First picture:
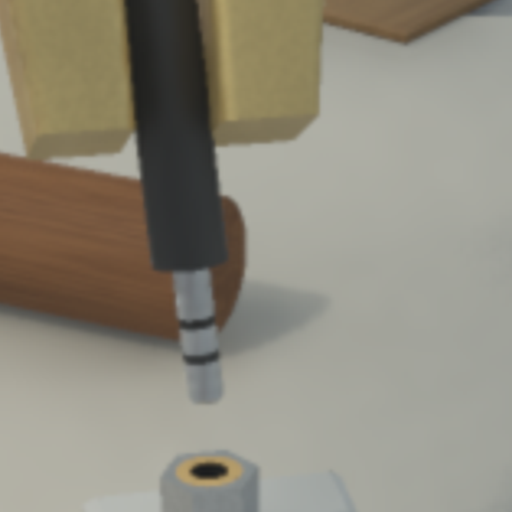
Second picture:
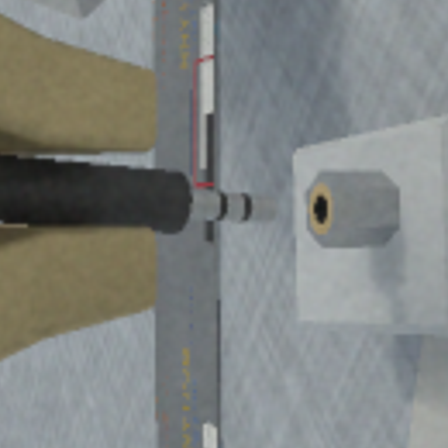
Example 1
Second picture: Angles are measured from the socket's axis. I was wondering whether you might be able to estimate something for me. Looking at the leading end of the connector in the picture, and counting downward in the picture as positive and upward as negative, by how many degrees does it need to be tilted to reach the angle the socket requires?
-4°

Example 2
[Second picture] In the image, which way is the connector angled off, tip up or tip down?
Tip down

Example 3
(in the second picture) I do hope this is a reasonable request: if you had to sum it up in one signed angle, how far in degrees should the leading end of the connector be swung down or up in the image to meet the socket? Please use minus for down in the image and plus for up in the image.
+4°

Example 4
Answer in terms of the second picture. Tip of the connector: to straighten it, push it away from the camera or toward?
Toward

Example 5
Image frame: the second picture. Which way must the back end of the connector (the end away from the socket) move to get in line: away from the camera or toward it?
Away from the camera
